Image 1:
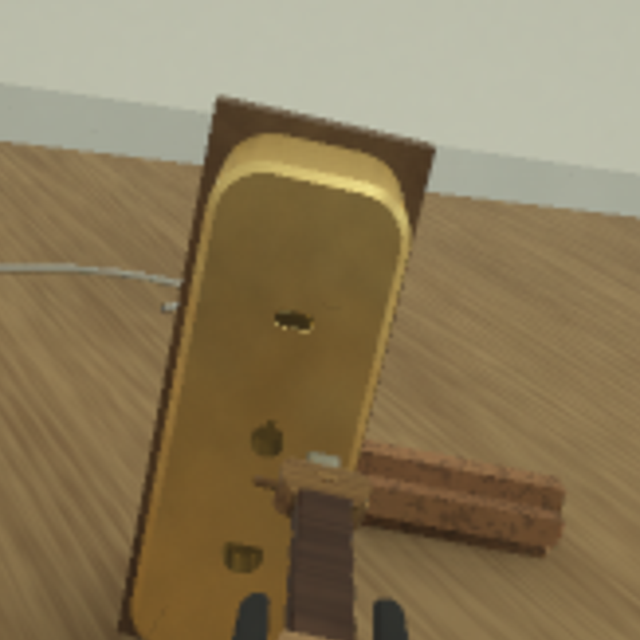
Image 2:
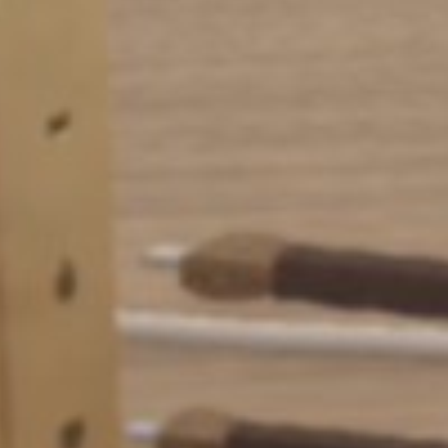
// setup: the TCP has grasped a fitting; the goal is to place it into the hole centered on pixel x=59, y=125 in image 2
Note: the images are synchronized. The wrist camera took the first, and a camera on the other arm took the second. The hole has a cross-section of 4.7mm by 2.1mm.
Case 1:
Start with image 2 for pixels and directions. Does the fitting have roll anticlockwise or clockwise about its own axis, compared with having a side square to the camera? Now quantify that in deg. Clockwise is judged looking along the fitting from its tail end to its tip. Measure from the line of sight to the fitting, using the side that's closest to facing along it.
Unclear from this view: somewhere between 17° clockwise and 35° anticlockwise. I'd look again from closer, or from another side.
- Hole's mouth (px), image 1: (293, 320)
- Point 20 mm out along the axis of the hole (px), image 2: (246, 140)

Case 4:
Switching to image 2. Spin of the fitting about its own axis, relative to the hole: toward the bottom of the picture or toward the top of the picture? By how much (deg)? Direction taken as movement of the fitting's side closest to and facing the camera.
Unclear from this view: somewhere between 23° up and 5° down. I'd look again from closer, or from another side.

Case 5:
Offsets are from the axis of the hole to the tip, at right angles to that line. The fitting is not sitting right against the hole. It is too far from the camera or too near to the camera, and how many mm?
Too far from the camera, by 10.9 mm.

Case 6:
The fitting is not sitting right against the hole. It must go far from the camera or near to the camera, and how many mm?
Near to the camera, by 10.9 mm.
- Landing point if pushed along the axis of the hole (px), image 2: (97, 249)

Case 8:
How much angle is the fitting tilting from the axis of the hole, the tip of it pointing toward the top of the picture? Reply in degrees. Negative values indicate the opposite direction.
0
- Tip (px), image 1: (323, 459)
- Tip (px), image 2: (148, 255)
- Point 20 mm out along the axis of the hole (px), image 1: (288, 373)
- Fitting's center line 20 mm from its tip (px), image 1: (321, 531)
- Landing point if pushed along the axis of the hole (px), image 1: (323, 440)
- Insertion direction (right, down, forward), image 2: [-0.86, -0.15, 0.49]

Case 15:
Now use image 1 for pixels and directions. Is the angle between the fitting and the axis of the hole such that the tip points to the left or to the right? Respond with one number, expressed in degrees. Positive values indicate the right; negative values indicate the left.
0

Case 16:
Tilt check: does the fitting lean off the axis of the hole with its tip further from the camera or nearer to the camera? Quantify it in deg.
0°

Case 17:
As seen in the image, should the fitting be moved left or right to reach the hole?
Left

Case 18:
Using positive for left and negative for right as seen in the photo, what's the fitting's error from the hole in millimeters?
-4.6 mm
